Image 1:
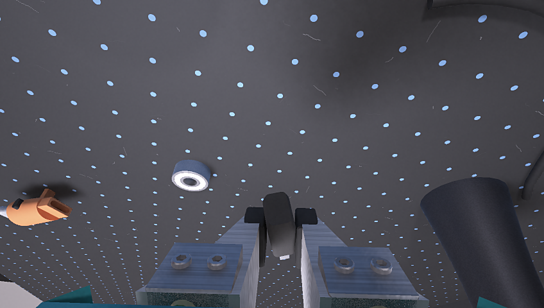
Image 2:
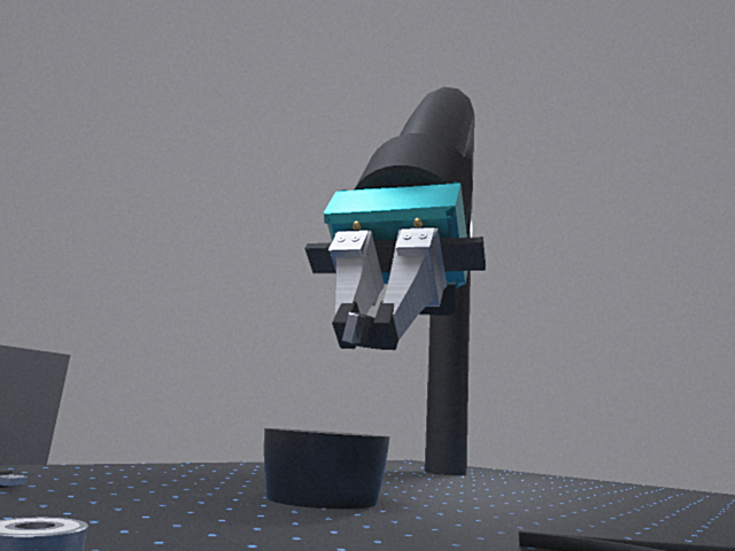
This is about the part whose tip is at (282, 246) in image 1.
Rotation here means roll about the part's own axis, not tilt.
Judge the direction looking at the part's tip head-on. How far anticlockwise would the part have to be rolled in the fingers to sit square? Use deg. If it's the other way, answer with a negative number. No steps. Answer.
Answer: 12
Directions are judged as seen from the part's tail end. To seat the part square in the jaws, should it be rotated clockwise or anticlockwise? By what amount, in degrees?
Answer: Clockwise, 12°
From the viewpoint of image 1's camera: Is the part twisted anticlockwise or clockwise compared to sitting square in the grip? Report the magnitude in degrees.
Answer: Anticlockwise, 12°
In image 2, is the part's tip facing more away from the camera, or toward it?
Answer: Toward
